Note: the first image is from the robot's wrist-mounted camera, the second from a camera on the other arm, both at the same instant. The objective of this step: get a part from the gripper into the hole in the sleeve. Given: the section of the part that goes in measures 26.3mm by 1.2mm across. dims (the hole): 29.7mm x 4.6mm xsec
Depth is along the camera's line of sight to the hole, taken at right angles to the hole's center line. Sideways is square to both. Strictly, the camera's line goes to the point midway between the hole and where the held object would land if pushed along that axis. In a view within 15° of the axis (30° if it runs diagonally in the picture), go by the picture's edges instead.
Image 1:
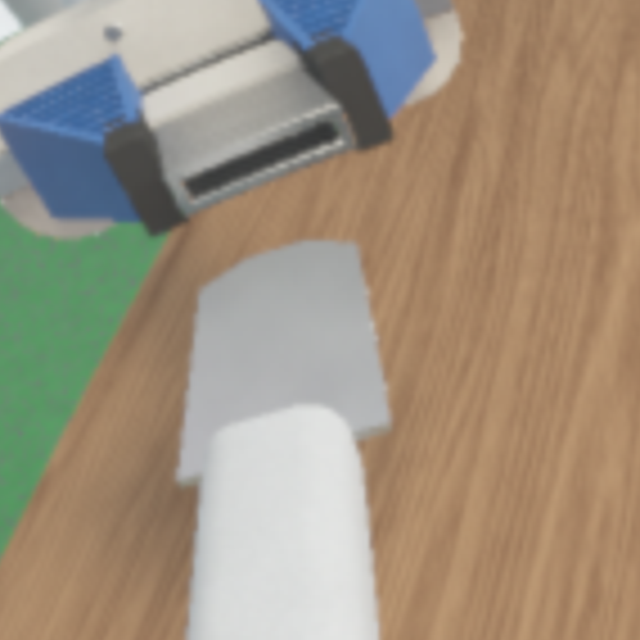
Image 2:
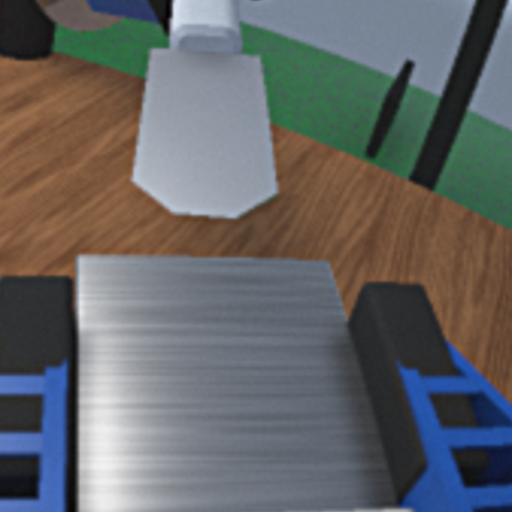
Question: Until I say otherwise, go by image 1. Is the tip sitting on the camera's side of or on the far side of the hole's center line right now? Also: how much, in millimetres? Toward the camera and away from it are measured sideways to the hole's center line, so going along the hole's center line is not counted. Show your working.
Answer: Image 1: tip at (277, 250), hole at (261, 160)
Image 2: tip at (204, 216), hole at (201, 280)
Let g be the gap along the axis, d the offset away from image 1's camera, and s the offset to the right in image 1
s ≈ -4.5 mm
In image 1 it looks 14.8 mm out along the axis: 0.29 g + 0.95 d + 0.04 s = 14.8
In image 2 it looks 10.8 mm out along the axis: 0.71 g - 0.68 d + 0.18 s = 10.8
Solving: g = 24.3 mm, d = 8.3 mm
So: Far side, 8.3 mm

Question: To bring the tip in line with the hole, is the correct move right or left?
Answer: Right

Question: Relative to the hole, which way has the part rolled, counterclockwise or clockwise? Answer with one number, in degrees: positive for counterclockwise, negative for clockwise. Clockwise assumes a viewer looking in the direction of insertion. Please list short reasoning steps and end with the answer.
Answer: Across its tip, its midline runs from (247, 259) to (307, 241)
Matched to the hole, that would run from (247, 260) to (307, 240)
So it's rolled about 2° clockwise
So: -2
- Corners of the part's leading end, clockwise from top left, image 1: (246, 258), (306, 239), (308, 243), (248, 261)
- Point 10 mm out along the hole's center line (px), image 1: (269, 174)
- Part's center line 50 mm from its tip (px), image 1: (282, 399)
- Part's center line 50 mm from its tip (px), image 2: (205, 78)
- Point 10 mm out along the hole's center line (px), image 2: (193, 233)
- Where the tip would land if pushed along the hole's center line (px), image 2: (223, 321)
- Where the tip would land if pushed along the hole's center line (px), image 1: (257, 206)
